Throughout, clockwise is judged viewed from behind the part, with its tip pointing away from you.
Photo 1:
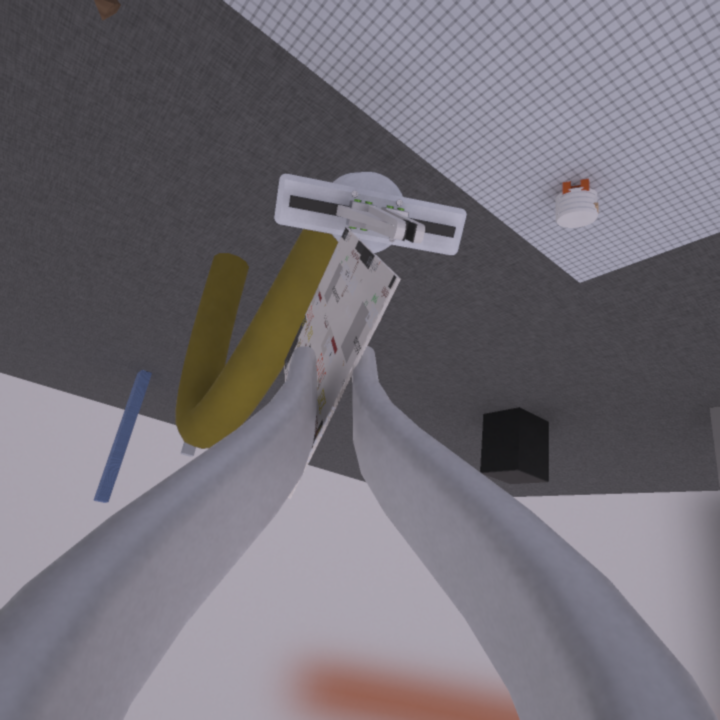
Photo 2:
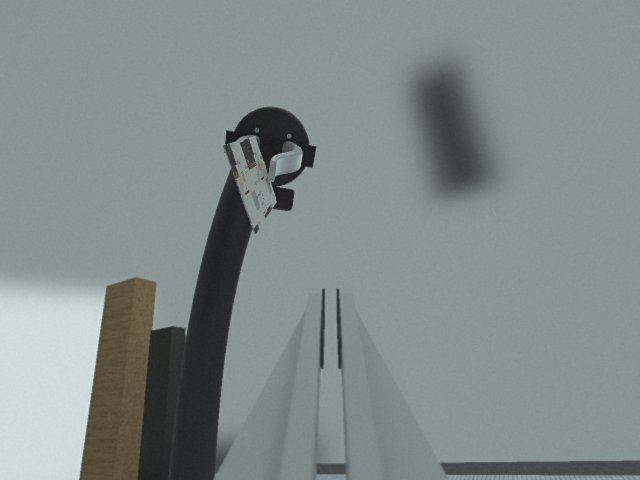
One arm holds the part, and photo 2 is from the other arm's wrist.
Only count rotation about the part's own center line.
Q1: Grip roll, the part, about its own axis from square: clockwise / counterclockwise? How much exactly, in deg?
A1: Clockwise, 26.0°
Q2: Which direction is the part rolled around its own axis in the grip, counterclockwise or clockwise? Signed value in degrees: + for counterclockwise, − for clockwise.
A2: -26.0
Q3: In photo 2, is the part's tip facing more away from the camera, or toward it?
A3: Toward
